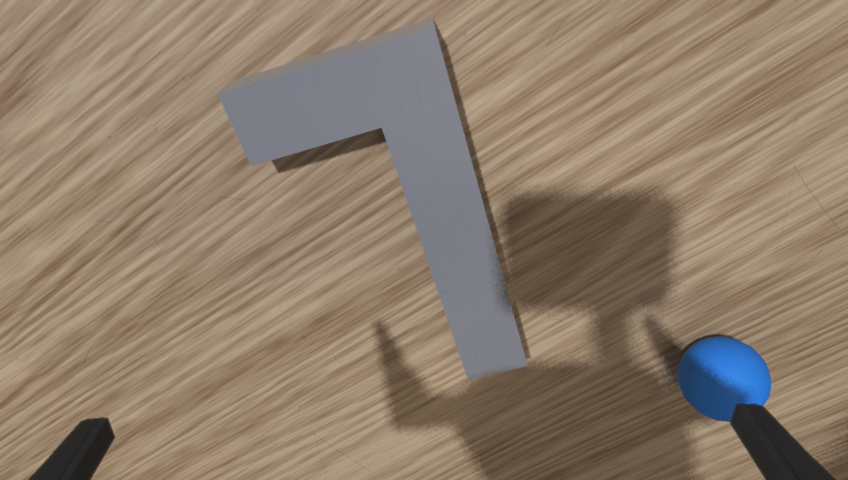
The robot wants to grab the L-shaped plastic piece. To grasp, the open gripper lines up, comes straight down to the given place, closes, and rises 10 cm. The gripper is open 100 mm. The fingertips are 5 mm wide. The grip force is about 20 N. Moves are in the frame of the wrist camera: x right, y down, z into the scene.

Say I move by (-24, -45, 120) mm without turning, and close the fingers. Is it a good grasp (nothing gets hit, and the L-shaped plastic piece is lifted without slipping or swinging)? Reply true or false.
true

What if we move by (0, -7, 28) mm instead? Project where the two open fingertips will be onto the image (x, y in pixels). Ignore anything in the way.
(184, 347) and (661, 337)

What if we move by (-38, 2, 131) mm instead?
(197, 323) and (455, 317)
